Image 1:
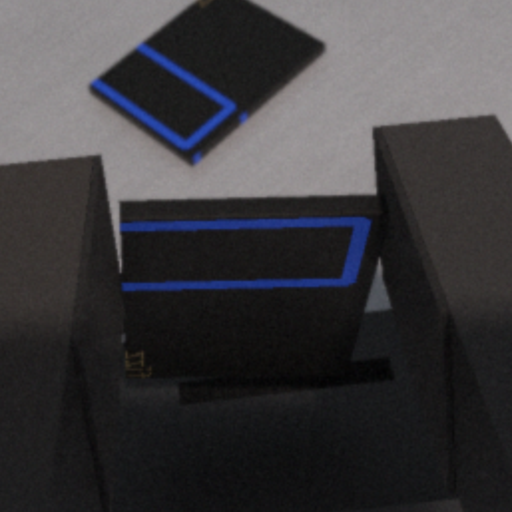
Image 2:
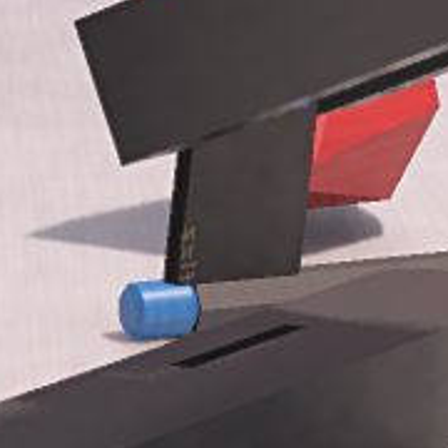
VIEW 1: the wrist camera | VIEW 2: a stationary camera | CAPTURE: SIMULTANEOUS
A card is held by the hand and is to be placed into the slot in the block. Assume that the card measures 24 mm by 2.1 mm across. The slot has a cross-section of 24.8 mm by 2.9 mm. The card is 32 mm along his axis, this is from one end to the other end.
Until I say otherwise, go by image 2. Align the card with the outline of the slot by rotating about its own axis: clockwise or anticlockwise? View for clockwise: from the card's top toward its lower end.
Anticlockwise

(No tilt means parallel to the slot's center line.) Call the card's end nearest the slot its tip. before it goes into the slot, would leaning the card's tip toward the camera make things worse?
yes

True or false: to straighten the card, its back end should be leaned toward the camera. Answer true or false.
true

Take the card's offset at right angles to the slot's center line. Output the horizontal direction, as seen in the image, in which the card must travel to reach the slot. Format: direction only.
right

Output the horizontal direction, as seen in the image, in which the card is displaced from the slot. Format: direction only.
left

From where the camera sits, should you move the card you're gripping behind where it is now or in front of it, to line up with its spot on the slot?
Behind

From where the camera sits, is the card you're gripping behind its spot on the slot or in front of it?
In front

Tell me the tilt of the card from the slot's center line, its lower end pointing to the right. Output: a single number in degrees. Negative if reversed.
-6

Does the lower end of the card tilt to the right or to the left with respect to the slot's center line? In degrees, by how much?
Left, 6 degrees

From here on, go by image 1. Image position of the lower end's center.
[234, 368]

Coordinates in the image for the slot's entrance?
[284, 381]

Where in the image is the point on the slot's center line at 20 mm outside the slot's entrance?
[276, 288]

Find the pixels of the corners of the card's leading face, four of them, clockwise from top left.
[125, 361], [343, 357], [346, 375], [125, 379]

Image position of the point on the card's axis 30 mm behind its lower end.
[252, 218]

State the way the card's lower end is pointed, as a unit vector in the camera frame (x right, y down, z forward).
[0.05, 0.67, 0.74]

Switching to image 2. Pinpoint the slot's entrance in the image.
[239, 345]

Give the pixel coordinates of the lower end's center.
[232, 279]

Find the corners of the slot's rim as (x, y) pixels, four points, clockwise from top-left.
[169, 365], [286, 323], [307, 326], [191, 368]

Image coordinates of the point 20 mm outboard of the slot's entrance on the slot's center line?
[239, 172]

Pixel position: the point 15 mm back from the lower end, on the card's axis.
[246, 146]

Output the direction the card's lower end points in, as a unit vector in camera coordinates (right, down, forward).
[-0.11, 0.99, 0.06]

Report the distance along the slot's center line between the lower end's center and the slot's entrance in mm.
8.9 mm

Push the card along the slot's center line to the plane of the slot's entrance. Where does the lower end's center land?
[232, 357]

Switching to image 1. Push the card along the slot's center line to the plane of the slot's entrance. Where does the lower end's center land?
[240, 406]
